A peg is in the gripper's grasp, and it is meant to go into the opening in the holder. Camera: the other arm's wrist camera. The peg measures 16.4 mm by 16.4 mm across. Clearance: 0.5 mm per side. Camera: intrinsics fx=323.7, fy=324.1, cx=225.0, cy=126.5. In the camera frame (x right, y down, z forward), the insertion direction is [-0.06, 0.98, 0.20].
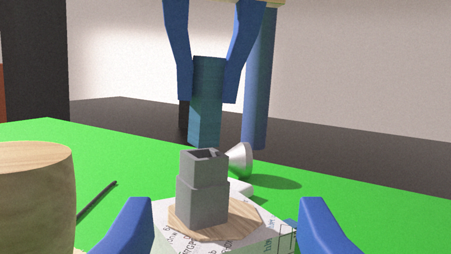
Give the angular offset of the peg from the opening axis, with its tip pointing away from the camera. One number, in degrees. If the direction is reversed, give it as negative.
1

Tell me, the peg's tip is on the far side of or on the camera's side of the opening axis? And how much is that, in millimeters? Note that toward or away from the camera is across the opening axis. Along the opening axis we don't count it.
Can't tell exactly from this view: somewhere between 5 mm to the camera's side and 6 mm to the far side. I'd look again from closer, or from another side.

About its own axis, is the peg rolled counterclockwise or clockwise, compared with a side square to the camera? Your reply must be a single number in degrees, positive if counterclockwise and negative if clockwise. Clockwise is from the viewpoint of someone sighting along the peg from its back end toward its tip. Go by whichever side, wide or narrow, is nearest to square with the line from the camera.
30

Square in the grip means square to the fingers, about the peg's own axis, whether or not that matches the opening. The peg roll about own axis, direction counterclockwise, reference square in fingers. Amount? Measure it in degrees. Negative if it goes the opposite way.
26

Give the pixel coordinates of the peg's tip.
(203, 144)

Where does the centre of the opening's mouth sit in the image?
(204, 153)

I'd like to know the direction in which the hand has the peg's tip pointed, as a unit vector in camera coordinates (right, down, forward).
[-0.09, 0.97, 0.22]

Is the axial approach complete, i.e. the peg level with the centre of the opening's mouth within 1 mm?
no

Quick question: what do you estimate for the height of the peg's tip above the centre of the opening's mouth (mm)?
6 mm

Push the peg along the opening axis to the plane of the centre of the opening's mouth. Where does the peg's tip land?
(202, 152)

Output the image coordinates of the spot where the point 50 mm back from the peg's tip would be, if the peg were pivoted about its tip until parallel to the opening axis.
(206, 72)

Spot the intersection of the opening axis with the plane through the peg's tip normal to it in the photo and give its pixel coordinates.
(204, 145)
